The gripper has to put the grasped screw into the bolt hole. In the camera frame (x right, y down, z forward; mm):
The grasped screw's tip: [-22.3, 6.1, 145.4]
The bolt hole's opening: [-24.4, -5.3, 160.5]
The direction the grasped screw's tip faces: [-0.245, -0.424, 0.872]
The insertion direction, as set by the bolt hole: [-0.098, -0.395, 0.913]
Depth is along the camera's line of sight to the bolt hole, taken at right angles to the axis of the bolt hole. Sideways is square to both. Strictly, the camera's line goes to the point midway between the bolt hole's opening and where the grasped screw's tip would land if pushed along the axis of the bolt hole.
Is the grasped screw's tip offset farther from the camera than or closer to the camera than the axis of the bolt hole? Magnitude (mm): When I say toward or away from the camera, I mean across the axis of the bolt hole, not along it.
farther, 4 mm

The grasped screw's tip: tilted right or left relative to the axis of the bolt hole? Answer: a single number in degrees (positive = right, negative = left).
-9

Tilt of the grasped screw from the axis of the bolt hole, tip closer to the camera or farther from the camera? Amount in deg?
closer, 1°

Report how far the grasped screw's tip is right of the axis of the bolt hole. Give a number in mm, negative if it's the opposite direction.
1
